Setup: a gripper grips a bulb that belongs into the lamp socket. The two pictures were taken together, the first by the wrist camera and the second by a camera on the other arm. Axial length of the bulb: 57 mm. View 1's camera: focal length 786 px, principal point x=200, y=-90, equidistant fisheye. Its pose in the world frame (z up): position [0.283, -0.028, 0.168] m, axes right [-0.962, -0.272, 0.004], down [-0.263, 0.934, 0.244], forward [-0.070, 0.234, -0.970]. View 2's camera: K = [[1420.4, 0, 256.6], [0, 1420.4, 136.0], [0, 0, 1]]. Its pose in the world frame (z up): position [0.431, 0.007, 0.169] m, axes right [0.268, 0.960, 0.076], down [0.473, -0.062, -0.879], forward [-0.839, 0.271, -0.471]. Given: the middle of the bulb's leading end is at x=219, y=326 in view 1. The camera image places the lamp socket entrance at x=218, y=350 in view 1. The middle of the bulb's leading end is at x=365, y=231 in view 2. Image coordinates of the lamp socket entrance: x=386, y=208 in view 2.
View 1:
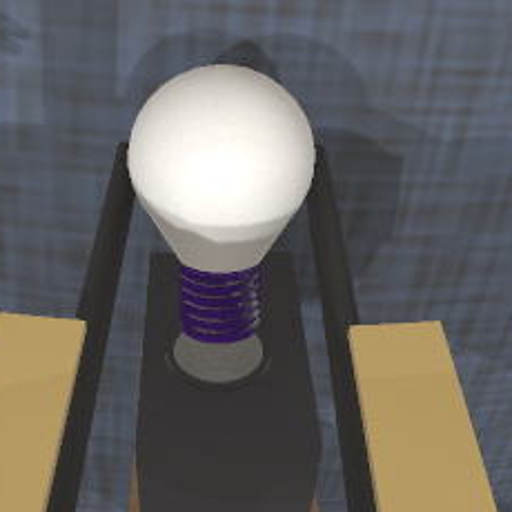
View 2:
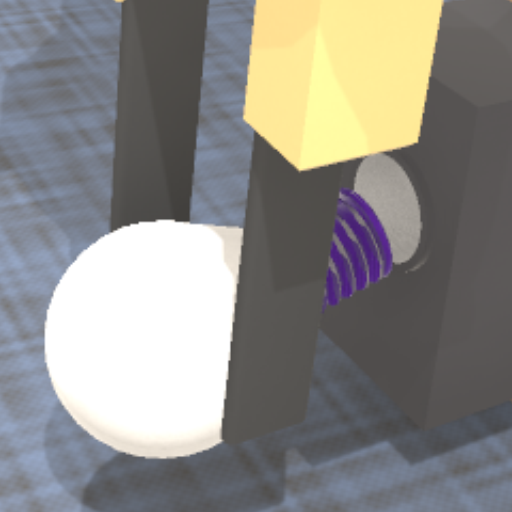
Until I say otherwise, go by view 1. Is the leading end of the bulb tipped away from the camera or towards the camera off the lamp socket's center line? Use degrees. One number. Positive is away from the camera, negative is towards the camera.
-15
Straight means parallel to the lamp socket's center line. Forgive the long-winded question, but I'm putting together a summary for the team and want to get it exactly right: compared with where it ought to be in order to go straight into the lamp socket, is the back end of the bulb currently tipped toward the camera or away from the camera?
Away
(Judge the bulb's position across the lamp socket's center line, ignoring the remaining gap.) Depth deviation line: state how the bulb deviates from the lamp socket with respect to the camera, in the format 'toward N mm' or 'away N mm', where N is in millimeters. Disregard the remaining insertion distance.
away 3.6 mm
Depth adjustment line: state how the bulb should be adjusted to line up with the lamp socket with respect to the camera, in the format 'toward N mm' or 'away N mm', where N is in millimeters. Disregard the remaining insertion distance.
toward 3.6 mm
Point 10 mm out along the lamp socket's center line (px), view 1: x=219, y=317
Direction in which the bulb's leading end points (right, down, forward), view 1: [-0.01, 1.00, -0.02]
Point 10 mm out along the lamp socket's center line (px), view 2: x=336, y=221
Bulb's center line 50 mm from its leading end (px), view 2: x=97, y=372
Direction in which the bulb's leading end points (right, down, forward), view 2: [0.85, -0.41, 0.34]
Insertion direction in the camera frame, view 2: [0.85, -0.19, 0.48]
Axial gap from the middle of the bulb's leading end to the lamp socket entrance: 3.7 mm
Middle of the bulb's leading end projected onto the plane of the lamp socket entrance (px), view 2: x=383, y=226
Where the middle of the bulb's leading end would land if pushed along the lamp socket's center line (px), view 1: x=218, y=338
